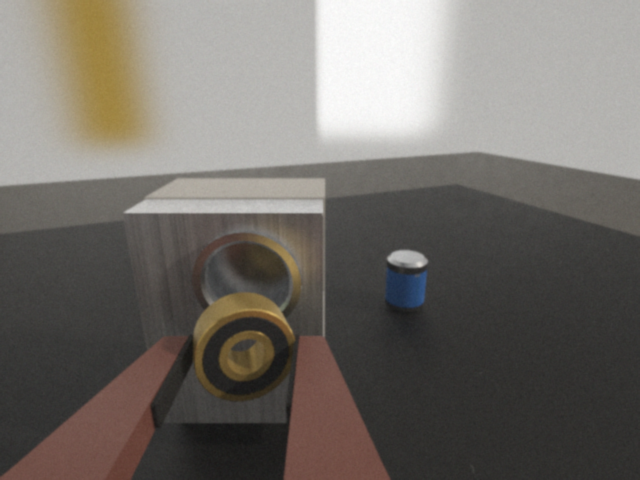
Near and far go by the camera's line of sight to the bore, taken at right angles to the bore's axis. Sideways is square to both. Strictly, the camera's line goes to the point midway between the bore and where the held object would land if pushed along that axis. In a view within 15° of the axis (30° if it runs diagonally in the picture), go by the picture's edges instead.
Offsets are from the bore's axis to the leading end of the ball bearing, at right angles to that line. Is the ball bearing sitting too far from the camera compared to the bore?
Yes

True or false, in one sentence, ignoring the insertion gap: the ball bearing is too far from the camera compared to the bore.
True, it is too far from the camera.

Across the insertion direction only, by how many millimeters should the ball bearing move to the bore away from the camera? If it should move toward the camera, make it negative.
-7.0 mm

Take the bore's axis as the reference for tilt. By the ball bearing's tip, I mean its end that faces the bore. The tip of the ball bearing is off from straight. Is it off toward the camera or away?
away

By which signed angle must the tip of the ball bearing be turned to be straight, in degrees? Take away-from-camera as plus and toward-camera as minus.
-13°

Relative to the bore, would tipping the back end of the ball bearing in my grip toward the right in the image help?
No

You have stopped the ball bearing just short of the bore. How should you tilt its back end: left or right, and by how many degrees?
Left, 15°

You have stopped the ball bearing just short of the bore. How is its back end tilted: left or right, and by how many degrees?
Right, 15°

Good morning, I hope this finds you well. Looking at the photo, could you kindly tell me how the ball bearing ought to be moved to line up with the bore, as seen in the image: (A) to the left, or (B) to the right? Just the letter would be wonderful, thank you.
A

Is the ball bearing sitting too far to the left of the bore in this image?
No
